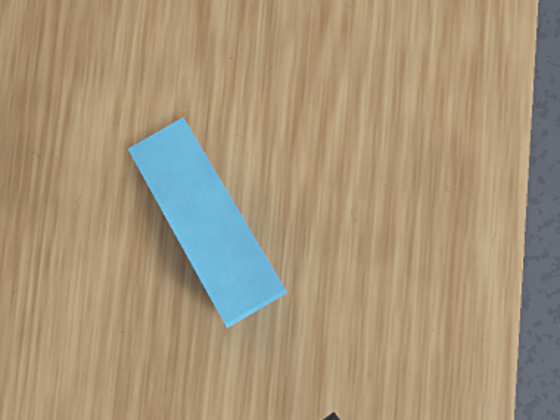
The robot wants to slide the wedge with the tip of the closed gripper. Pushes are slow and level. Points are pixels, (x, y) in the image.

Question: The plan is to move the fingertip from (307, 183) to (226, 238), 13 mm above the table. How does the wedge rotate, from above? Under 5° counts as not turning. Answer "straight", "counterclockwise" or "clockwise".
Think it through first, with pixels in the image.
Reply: In the image, it goes mostly left.
The center of mass is at (219, 243).
The push's line passes through the center of mass.
Pushing left, through the center of mass, slides it with almost no turn.
Answer: straight
